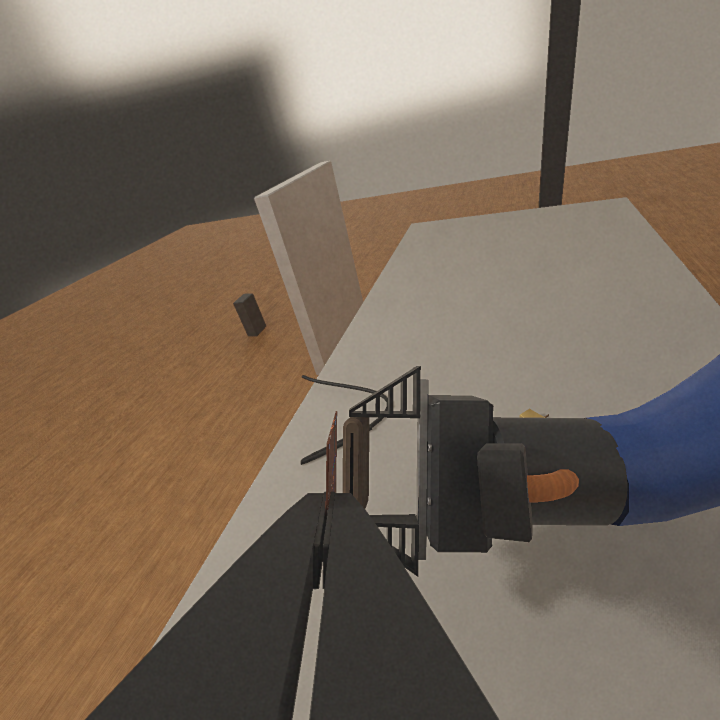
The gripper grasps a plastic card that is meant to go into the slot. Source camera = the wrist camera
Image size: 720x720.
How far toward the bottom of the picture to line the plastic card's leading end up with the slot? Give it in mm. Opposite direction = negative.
18
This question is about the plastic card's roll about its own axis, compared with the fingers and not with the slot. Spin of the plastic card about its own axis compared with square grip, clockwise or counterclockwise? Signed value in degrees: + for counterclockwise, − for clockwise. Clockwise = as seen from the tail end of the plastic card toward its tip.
0
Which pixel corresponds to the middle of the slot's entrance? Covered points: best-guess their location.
[351, 476]
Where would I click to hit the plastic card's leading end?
[335, 458]
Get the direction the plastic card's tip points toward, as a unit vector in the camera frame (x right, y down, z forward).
[-0.03, 0.01, 1.00]
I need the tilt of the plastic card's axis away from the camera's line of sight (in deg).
15
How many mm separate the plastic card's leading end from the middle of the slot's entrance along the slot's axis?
25 mm
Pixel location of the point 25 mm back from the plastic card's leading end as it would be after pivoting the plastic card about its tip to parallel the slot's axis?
[325, 470]
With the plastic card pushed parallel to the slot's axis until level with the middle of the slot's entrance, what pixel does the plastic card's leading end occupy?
[344, 448]
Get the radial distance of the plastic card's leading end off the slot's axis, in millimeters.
18
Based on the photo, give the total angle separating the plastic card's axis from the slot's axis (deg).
11
